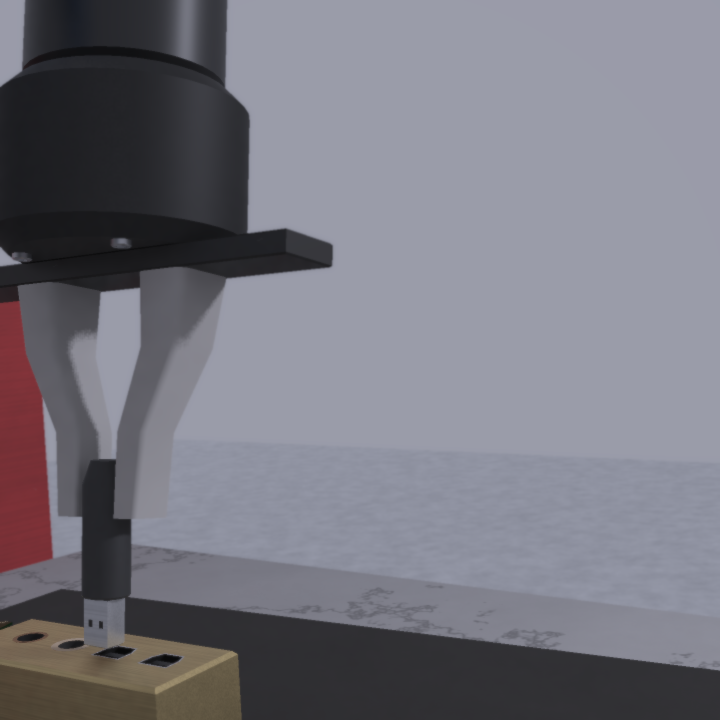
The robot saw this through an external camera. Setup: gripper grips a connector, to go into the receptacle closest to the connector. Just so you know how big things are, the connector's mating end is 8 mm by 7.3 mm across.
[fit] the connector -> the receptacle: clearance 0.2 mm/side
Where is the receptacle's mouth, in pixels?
(116, 652)
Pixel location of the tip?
(106, 644)
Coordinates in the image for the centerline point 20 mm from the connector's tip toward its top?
(106, 564)
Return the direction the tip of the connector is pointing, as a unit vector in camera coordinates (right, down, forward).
[0.00, 1.00, -0.02]
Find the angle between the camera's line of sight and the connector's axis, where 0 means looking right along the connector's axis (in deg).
77
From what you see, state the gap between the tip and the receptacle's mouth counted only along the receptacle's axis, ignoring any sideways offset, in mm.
2.0
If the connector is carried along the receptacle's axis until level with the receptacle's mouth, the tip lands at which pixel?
(106, 652)
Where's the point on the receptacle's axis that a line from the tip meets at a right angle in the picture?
(115, 644)
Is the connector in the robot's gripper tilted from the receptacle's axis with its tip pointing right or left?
Left
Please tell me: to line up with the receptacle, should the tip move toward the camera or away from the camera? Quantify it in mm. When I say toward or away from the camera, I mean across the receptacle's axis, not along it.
1.2 mm toward
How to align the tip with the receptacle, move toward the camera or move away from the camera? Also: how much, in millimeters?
1.2 mm toward
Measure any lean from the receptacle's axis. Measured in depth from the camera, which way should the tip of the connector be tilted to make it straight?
Away from the camera
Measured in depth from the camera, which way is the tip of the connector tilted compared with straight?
Toward the camera
